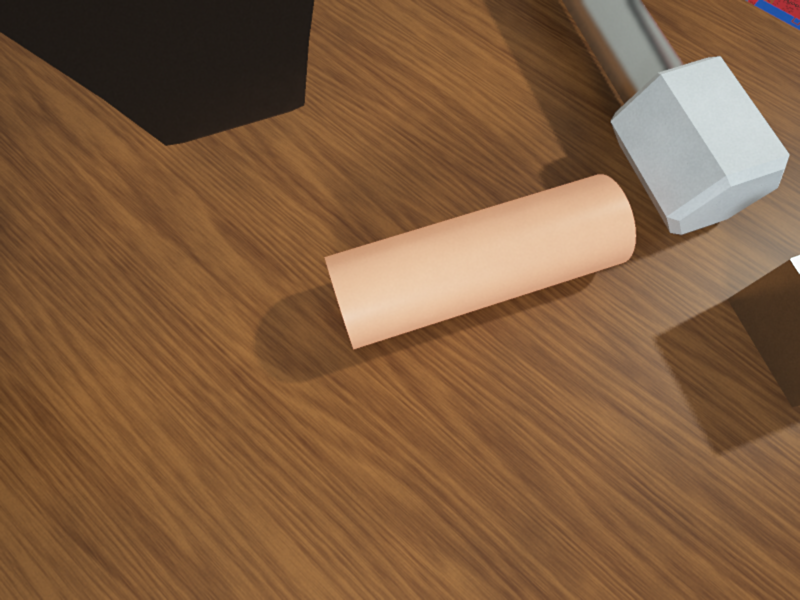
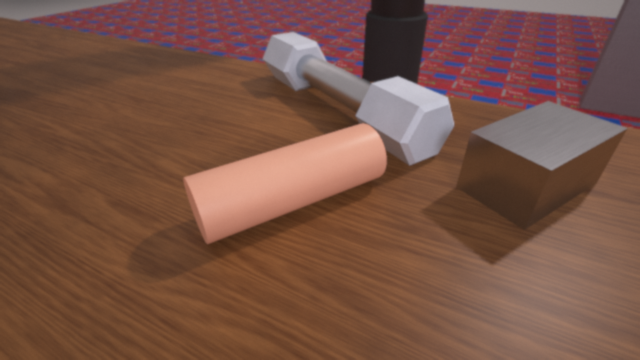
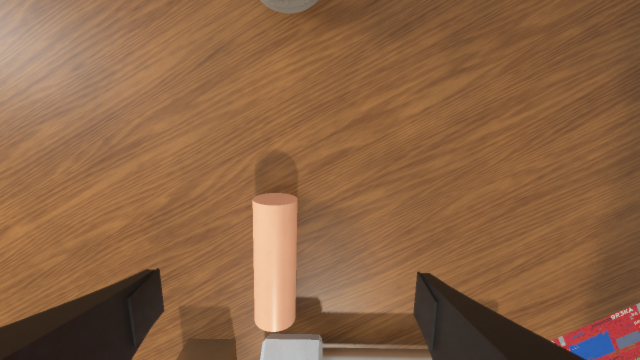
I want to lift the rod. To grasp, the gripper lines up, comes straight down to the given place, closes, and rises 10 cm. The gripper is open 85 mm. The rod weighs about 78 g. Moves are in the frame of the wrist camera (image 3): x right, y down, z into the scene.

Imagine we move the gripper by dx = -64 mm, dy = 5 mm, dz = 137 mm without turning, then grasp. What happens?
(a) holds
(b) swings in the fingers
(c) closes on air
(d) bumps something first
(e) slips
d

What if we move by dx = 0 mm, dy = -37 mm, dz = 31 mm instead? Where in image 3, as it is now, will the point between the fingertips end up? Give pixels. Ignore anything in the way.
(296, 180)

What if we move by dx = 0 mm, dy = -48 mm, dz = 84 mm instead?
(302, 162)

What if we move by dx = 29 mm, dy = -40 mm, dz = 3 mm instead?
(372, 172)

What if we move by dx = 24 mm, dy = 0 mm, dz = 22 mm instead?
(351, 271)

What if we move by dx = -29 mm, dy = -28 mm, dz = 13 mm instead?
(216, 205)

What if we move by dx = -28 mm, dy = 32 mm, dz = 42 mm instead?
(238, 326)

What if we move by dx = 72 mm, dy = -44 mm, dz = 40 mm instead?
(450, 166)

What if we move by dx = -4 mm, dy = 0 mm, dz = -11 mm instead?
(269, 305)
